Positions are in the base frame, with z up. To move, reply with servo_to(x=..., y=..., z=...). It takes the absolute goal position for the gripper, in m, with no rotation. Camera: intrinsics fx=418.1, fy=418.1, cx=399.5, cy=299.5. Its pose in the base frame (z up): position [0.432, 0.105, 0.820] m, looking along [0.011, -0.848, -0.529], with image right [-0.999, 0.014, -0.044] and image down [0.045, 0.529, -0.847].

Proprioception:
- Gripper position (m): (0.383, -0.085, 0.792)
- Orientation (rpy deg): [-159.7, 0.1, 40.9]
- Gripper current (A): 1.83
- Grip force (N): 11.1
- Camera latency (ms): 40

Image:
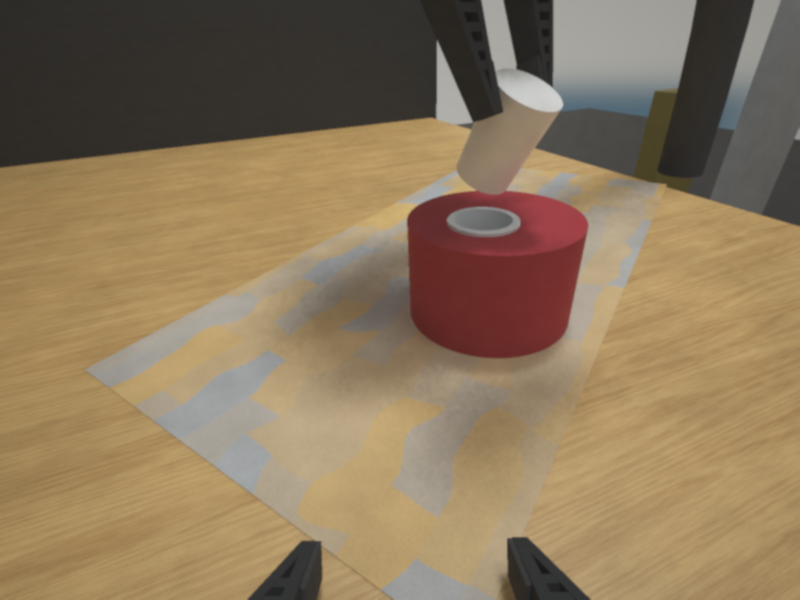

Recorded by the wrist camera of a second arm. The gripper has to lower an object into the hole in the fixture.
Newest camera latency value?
40 ms

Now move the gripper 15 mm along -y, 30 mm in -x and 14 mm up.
servo_to(x=0.353, y=-0.100, z=0.806)
